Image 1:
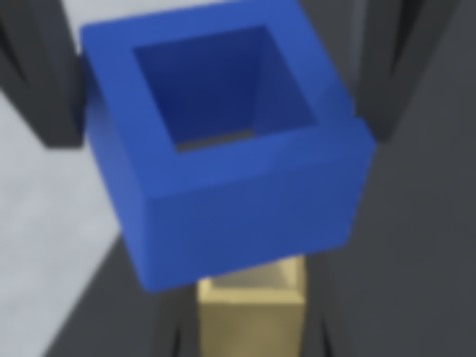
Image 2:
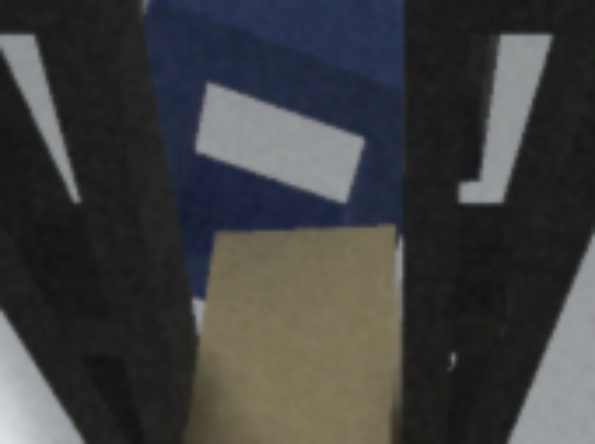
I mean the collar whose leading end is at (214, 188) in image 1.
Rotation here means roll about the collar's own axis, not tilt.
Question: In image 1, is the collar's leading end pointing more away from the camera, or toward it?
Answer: Away
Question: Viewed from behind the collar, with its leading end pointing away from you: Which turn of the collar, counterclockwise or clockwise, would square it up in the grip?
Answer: Clockwise
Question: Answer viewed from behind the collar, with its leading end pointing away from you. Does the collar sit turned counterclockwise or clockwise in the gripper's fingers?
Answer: Counterclockwise
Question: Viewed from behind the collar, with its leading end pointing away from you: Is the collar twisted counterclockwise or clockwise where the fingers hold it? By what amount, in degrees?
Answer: Counterclockwise, 20°
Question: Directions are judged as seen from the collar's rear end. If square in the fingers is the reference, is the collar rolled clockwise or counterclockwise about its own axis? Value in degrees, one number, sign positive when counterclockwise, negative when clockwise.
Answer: 20
